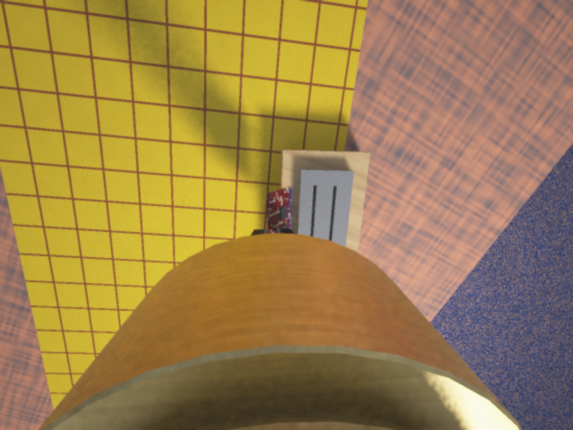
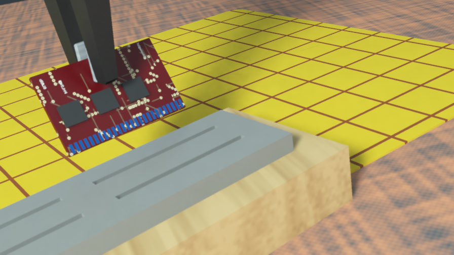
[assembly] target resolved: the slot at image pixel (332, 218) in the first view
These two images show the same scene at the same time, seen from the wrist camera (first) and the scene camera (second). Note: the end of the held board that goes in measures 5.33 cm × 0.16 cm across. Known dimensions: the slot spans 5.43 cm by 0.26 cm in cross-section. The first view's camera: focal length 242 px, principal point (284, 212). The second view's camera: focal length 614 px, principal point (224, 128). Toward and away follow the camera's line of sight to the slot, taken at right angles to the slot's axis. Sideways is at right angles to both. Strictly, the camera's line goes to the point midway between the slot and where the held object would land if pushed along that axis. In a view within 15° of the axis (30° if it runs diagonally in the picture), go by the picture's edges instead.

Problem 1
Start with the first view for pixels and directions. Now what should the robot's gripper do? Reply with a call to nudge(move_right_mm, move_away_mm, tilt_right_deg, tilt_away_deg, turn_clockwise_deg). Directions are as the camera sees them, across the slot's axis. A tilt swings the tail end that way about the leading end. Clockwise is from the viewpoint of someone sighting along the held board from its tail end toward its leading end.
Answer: nudge(29.1, 17.5, 28, 18, 3)
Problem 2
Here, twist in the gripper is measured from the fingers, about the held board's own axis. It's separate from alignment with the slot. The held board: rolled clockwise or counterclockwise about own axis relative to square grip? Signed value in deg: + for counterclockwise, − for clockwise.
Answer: 0
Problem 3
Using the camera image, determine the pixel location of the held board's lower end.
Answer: (291, 220)
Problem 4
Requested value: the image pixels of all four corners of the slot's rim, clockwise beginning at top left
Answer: (333, 185), (336, 185), (331, 249), (328, 249)
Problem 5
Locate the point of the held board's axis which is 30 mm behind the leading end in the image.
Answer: (270, 231)
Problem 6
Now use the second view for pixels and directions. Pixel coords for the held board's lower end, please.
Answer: (131, 130)
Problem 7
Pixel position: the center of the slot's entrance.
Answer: (184, 164)
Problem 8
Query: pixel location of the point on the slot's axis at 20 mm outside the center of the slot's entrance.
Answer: (173, 111)
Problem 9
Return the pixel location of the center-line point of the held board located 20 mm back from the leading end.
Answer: (107, 85)
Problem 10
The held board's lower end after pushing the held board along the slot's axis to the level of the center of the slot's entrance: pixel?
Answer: (133, 140)
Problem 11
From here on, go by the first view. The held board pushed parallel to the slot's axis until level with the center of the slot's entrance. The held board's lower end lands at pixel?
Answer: (290, 218)
